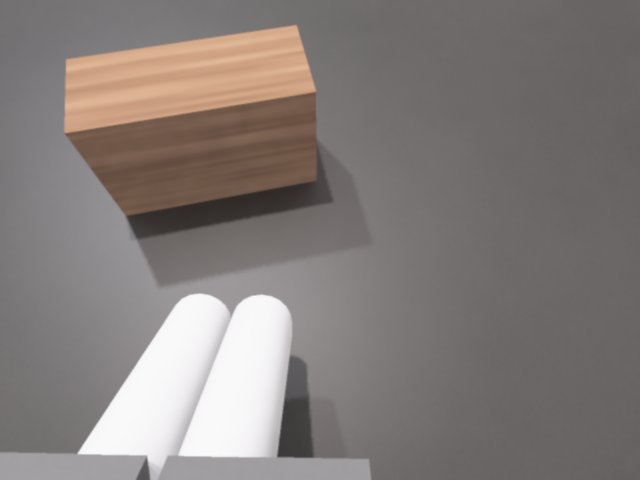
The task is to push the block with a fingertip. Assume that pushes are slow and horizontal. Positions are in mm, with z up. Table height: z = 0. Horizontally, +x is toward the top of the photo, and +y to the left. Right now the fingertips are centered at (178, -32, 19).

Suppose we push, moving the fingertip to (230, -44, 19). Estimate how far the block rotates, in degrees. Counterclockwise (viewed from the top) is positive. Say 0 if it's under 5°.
23

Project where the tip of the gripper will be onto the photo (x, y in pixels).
(296, 121)

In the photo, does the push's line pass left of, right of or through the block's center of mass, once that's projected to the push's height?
Right of it
